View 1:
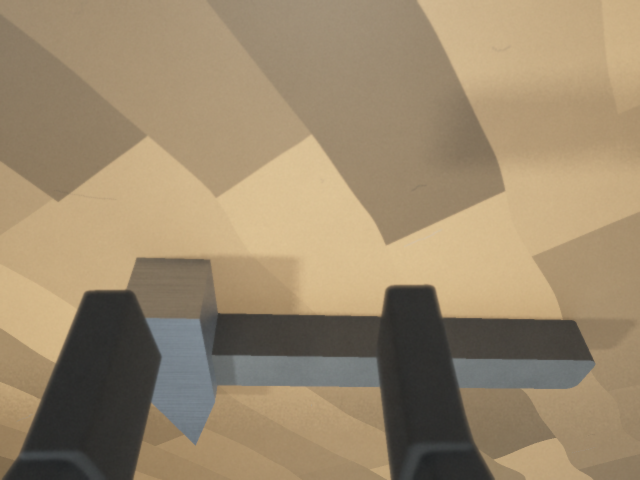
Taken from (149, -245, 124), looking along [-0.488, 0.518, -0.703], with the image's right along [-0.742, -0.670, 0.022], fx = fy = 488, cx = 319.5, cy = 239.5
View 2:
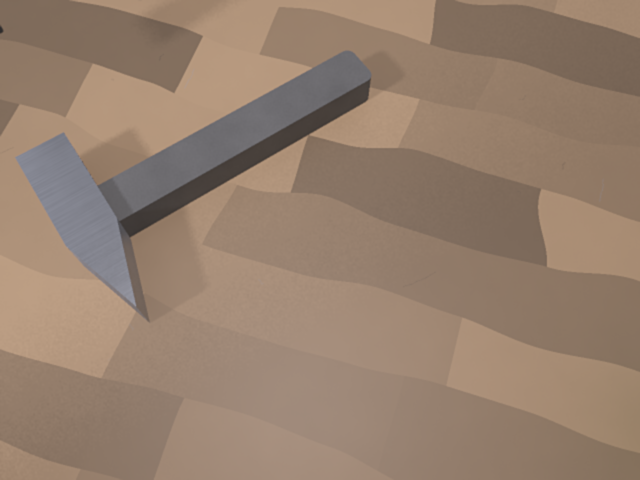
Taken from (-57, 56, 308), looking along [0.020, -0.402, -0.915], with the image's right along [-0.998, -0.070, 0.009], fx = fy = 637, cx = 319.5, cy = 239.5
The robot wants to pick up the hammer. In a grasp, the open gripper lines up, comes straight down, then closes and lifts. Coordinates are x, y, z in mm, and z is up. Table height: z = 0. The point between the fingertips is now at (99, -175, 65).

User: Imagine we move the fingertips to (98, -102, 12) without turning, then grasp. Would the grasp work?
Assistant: Yes.

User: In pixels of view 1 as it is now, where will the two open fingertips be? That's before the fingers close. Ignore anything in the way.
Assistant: (88, 294) and (220, 292)
